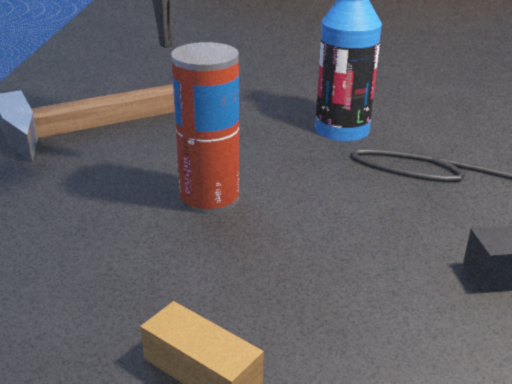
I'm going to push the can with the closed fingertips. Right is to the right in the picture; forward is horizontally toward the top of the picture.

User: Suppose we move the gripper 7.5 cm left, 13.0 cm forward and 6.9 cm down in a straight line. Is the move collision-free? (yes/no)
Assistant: yes
